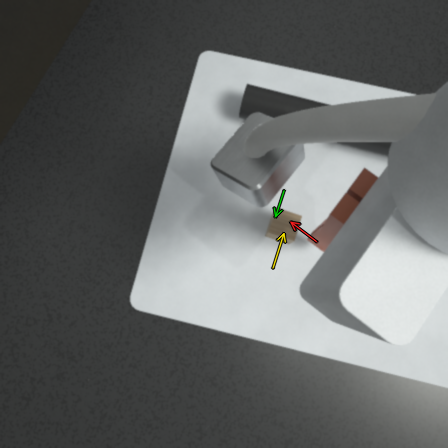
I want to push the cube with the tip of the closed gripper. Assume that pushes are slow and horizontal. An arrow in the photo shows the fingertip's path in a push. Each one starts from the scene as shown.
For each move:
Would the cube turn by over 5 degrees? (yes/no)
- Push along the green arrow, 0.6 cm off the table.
yes
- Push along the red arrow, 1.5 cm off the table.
yes
